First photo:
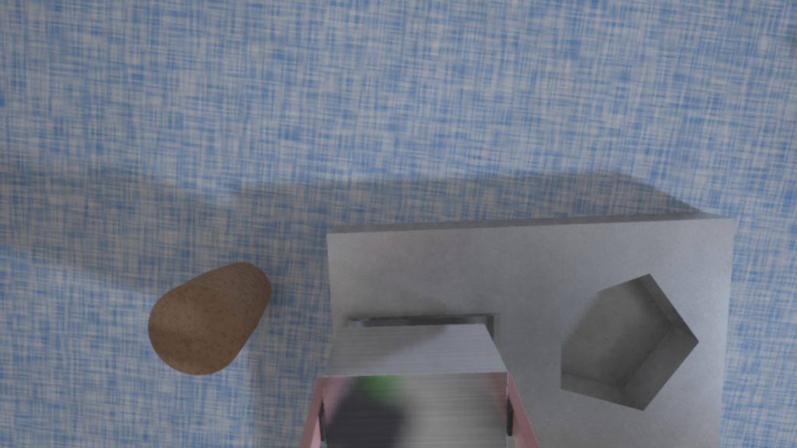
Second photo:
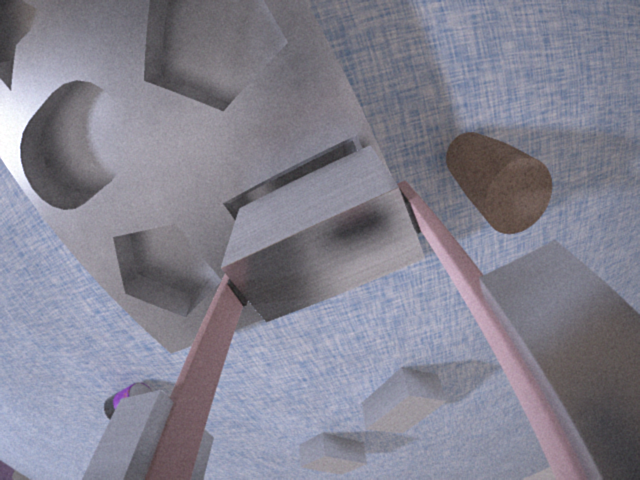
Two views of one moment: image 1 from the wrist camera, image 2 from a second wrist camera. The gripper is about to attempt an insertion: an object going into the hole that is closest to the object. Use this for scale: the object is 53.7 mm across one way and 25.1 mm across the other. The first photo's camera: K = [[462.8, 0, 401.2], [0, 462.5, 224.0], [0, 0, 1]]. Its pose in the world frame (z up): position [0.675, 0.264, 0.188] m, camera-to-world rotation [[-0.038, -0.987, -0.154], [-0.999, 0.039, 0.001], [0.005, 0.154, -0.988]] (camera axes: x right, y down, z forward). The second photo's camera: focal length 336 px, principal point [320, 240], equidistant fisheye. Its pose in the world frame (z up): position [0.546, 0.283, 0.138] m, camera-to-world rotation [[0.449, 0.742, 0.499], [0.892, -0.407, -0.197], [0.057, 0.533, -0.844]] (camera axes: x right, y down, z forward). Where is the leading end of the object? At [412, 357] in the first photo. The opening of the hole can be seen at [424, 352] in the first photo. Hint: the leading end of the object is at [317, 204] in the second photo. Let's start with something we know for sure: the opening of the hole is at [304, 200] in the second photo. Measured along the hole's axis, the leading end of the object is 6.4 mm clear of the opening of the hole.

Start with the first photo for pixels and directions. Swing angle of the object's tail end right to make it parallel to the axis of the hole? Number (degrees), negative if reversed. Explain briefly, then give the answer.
Leading end at [412, 357]
30 mm back along its center line: [415, 400]
If it were straight, that would be at [415, 400]
The difference has a component of 0.0 px right
At about 3.24 px/mm, that's 0.0 / 3.24 = 0.0 mm
Its tail end leans asin(0.0 / 30) = 0° that way
=> 0

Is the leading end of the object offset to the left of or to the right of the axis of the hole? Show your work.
Leading end at [412, 357], hole at [424, 352]
Gap along the axis ≈ 6.4 mm
Pushed straight in, it lands at [411, 350]
Its miss has a component of 12.7 px left
Scale that way ≈ 2.59 px/mm
Offset = 12.7 / 2.59 = 4.9 mm
=> left

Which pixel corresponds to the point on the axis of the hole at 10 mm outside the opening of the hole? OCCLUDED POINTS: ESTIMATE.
[426, 363]

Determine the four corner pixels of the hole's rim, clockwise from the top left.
[352, 323], [494, 317], [495, 380], [356, 386]

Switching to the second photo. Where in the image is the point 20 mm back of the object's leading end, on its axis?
[320, 231]

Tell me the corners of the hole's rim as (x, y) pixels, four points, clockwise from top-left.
[229, 205], [353, 142], [379, 197], [262, 252]

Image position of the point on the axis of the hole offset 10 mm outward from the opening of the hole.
[304, 212]

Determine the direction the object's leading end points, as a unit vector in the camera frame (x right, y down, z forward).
[-0.06, -0.53, 0.84]

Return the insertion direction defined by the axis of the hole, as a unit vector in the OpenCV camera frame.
[-0.06, -0.53, 0.84]

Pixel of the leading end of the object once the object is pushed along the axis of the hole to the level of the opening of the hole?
[316, 197]
